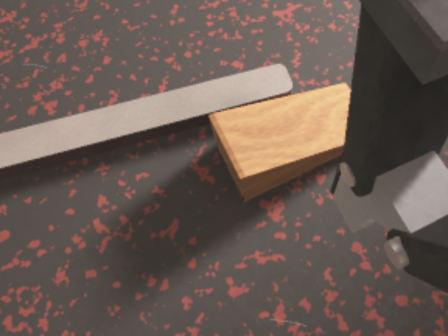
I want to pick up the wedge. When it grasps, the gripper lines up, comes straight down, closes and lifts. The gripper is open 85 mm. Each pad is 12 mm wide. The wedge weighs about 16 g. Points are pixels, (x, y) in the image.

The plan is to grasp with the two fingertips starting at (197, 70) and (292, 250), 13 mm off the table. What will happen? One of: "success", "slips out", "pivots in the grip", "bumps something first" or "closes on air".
success
